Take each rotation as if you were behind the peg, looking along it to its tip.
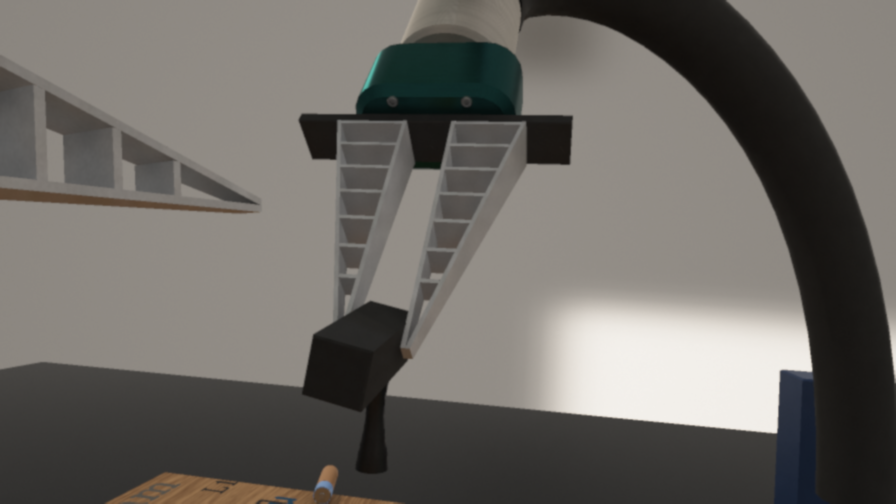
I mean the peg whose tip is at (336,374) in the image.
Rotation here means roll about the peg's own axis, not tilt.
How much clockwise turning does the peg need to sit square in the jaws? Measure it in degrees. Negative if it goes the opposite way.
11

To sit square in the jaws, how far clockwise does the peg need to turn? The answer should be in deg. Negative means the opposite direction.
11
